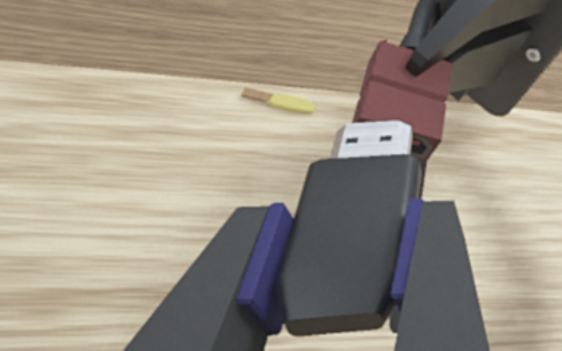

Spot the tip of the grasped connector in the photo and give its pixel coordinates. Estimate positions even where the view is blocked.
(374, 129)
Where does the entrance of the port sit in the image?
(394, 140)
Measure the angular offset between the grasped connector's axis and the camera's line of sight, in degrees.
51.0 degrees
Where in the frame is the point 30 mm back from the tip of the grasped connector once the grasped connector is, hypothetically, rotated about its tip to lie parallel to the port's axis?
(337, 286)
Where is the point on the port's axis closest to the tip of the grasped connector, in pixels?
(387, 174)
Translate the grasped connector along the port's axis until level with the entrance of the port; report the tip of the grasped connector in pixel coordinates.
(382, 94)
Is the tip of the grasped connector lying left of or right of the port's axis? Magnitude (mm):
left, 4 mm
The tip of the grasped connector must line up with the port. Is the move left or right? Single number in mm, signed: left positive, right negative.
-4
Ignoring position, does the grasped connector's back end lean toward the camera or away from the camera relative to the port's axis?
toward
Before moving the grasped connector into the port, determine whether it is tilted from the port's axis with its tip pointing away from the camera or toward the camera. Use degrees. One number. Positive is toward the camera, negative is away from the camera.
-3.8
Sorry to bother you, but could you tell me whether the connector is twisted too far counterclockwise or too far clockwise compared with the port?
Counterclockwise
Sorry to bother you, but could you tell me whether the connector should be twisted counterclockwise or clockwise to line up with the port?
Clockwise
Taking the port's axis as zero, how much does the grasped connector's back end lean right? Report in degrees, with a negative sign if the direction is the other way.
1.5
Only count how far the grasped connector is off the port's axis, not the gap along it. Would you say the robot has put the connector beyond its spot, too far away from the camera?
No
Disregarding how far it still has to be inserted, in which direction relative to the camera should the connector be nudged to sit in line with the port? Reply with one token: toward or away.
away
